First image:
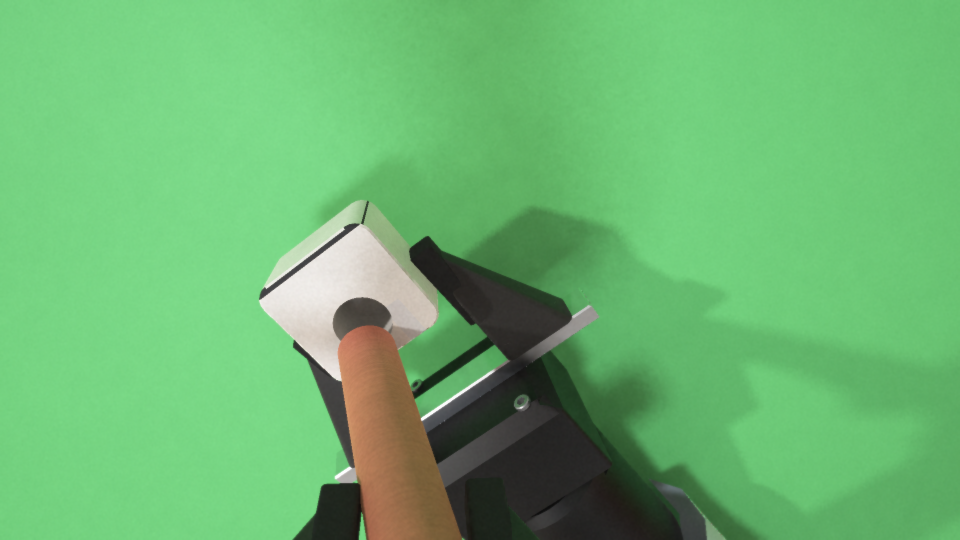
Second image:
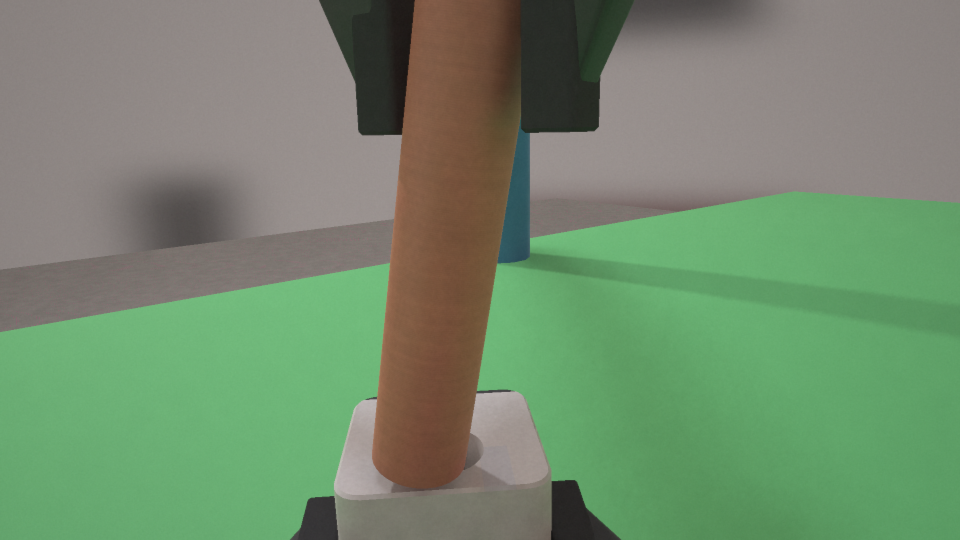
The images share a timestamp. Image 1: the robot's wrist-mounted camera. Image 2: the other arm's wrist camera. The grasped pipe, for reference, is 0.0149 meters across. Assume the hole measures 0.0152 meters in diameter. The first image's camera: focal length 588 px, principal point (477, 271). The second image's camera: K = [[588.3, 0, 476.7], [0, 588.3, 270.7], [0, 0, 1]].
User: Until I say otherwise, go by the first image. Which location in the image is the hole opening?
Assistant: (362, 324)
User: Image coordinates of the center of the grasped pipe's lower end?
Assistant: (367, 351)
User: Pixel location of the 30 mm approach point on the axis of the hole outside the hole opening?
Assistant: (351, 391)
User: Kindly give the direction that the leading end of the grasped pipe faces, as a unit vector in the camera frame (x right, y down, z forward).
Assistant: [-0.29, -0.37, 0.88]
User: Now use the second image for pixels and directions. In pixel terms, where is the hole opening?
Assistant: (439, 449)
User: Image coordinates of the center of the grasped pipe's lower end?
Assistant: (419, 456)
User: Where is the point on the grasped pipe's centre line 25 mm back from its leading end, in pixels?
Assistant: (437, 313)
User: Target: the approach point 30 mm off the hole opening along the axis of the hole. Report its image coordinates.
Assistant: (431, 279)
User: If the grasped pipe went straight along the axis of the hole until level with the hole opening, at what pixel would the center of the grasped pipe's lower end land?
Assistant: (419, 470)
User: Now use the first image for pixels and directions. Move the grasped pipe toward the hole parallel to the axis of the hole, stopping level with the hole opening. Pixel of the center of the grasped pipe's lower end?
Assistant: (367, 346)
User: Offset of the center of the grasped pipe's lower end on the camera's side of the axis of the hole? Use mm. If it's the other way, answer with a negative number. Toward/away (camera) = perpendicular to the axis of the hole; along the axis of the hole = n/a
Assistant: -6.3
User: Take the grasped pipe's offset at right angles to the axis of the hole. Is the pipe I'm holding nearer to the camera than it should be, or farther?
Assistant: It's farther than it should be.
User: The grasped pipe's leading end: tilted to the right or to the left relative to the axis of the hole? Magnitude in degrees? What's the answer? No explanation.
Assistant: 11 degrees left
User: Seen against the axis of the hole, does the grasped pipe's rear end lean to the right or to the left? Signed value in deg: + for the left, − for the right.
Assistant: -11
